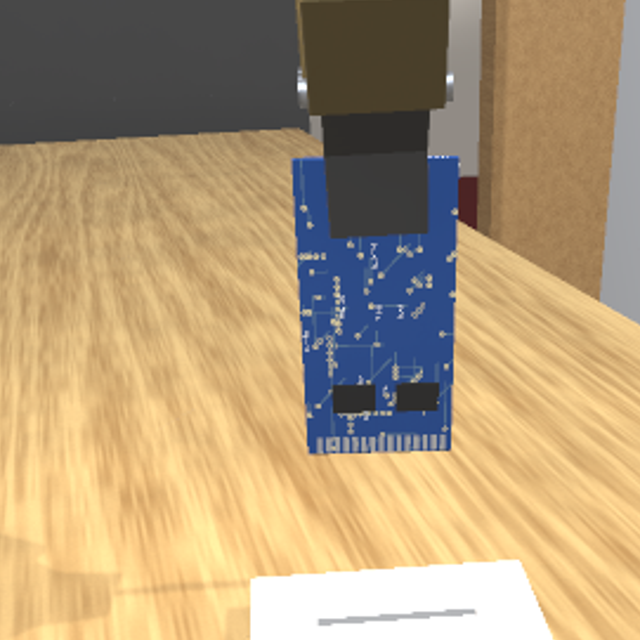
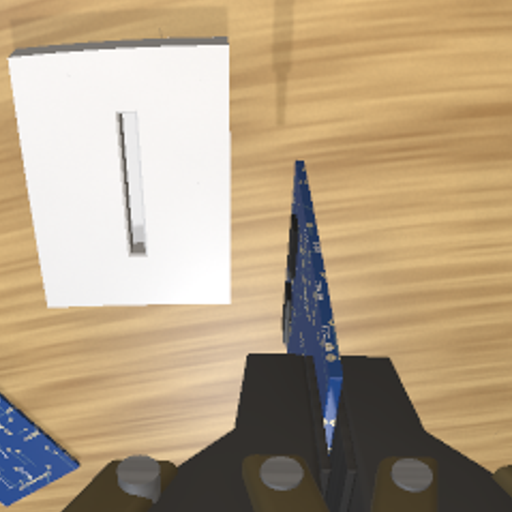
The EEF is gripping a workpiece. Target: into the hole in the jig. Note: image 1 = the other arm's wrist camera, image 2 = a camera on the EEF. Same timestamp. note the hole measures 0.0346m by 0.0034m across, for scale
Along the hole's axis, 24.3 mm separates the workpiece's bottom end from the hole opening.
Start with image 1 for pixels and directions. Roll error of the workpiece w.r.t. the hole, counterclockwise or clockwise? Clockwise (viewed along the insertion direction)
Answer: Clockwise
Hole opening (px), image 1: (397, 615)
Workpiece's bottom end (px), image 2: (293, 237)

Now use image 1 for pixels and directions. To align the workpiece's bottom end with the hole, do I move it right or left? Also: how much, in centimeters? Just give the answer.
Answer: 0.27 cm right
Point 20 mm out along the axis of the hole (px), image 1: (394, 531)
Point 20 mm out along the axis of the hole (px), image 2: (122, 230)

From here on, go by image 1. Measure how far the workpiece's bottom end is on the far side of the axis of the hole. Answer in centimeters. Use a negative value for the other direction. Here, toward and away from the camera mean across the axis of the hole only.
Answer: 3.27

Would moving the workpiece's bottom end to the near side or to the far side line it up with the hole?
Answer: Near side
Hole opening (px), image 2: (132, 187)
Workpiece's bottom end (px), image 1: (379, 451)
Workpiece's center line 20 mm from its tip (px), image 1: (378, 365)

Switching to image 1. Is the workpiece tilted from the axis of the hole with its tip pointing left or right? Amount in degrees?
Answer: 1° left
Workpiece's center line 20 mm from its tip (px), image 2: (300, 296)
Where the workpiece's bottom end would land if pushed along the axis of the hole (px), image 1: (382, 546)
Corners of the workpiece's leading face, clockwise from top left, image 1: (308, 452), (450, 448), (450, 450), (308, 454)
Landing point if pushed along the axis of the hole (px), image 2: (284, 184)

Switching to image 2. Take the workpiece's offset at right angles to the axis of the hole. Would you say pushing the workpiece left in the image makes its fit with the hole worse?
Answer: No
